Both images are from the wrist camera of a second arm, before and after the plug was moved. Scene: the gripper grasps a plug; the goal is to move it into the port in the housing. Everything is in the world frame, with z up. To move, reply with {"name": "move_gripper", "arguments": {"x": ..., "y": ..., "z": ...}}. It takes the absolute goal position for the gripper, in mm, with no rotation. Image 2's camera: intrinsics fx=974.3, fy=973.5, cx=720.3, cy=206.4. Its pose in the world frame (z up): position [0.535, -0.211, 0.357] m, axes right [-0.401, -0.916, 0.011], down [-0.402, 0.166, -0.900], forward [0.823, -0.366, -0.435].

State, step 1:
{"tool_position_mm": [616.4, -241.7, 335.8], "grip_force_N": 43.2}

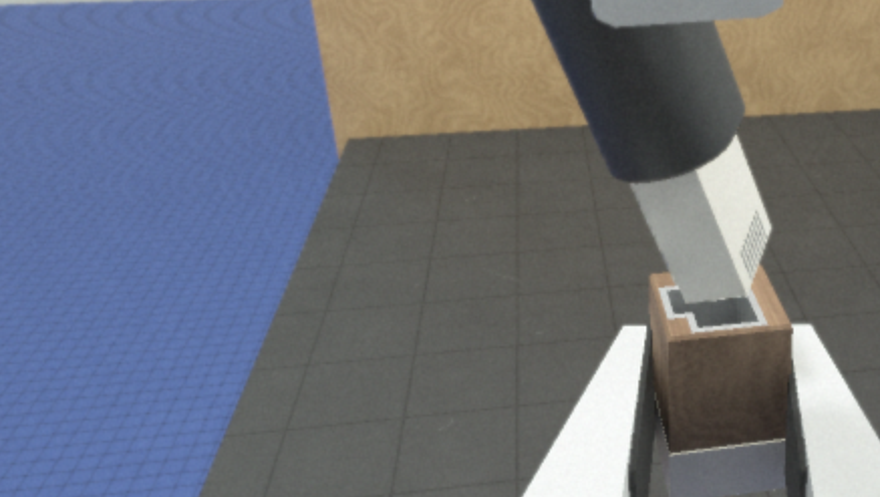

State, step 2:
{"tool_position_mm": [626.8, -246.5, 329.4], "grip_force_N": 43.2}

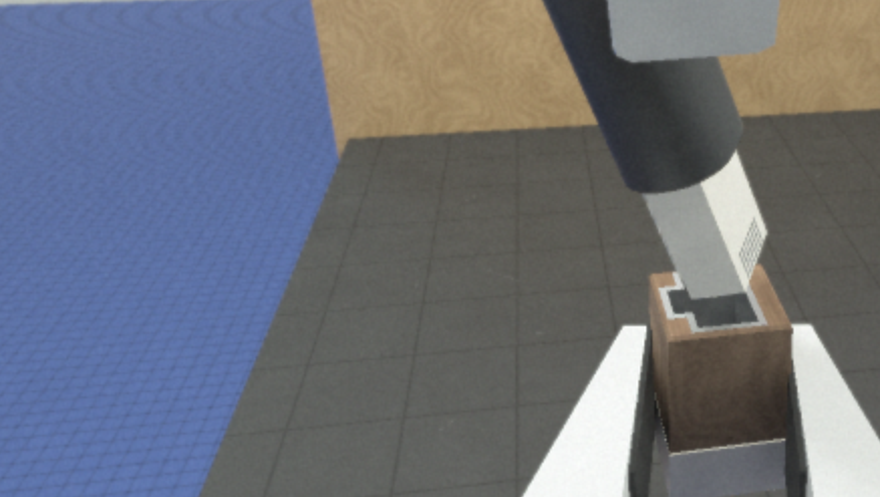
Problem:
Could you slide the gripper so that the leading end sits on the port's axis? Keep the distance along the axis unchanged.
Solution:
{"name": "move_gripper", "arguments": {"x": 627.2, "y": -245.0, "z": 329.4}}
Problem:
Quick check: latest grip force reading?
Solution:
43.2 N
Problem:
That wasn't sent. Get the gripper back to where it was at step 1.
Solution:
{"name": "move_gripper", "arguments": {"x": 616.4, "y": -241.7, "z": 335.8}}
